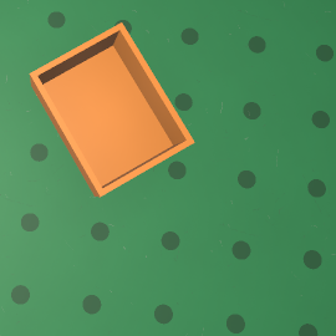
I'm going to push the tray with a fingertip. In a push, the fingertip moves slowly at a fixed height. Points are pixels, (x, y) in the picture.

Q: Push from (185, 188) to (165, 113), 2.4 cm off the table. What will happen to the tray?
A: It slides, and turns counterclockwise by about 25° (seen from above).
